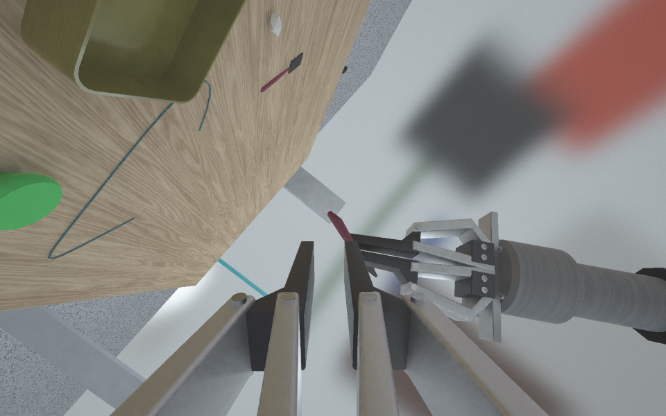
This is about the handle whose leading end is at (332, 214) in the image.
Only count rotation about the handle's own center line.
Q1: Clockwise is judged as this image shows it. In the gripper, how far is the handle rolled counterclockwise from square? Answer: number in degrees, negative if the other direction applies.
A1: -29.8

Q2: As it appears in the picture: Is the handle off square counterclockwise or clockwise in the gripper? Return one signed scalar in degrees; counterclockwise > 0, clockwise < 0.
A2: -29.8

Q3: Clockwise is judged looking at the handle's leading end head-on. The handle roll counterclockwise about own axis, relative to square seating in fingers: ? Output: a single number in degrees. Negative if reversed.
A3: -29.8

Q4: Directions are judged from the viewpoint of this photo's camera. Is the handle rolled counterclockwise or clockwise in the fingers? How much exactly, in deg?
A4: clockwise, 29.8 deg
